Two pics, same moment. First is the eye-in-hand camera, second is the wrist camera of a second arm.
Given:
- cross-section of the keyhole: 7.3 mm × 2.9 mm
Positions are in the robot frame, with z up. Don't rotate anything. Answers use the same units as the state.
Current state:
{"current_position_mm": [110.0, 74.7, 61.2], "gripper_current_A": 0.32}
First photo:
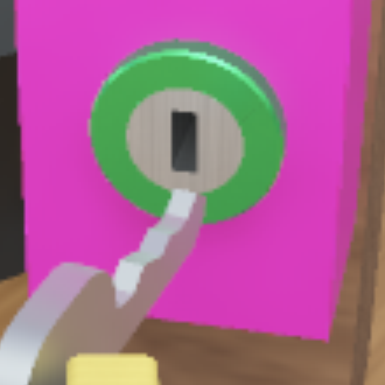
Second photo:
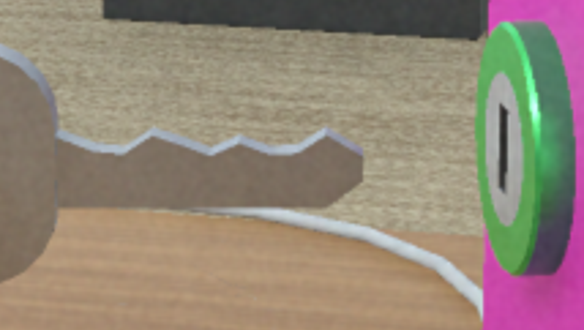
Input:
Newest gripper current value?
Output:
0.32 A
